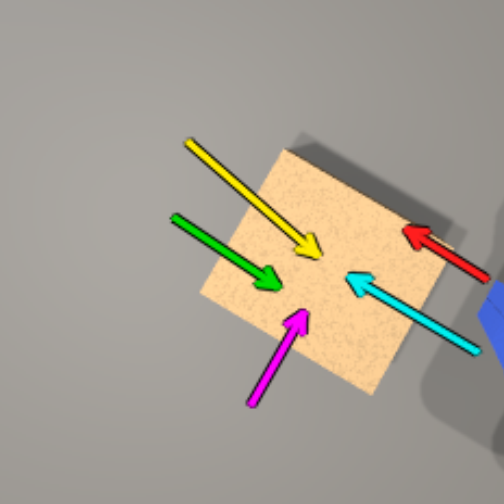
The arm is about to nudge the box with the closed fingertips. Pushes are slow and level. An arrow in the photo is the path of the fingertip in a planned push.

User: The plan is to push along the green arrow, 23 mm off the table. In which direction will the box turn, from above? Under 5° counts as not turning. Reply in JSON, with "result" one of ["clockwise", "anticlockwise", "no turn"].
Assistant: {"result": "anticlockwise"}
